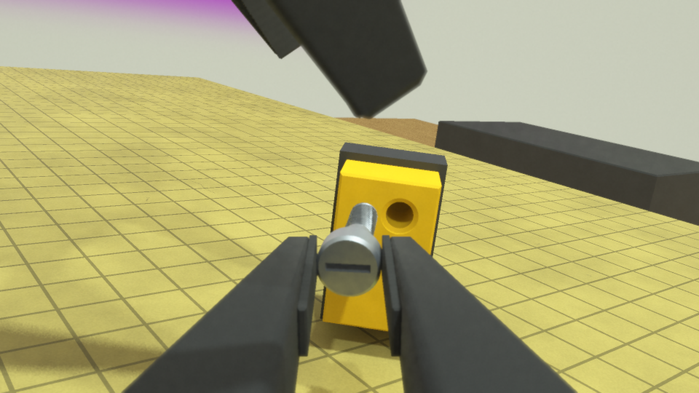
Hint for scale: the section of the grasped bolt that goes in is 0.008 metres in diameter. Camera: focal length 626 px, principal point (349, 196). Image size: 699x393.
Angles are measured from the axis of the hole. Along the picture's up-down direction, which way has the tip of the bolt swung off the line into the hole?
Upward
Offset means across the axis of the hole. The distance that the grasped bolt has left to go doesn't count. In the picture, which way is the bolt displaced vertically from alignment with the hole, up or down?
Up
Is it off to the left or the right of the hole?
left
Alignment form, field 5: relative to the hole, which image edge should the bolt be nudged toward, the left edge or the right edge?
Right edge
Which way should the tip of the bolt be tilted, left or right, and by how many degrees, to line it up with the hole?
Left, 2 degrees
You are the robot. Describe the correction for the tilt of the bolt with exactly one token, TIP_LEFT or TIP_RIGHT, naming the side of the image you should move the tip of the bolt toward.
TIP_LEFT
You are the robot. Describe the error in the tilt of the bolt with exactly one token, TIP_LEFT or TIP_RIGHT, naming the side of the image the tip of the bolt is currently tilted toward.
TIP_RIGHT
